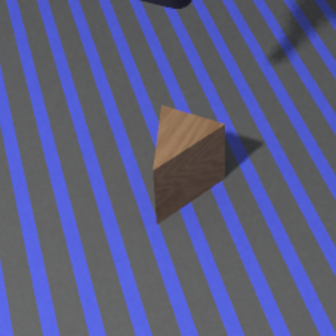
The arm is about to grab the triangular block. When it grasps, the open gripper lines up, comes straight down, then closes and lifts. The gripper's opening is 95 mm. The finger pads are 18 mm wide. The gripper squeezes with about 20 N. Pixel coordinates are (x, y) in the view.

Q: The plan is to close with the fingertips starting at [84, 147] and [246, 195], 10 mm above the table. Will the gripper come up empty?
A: No
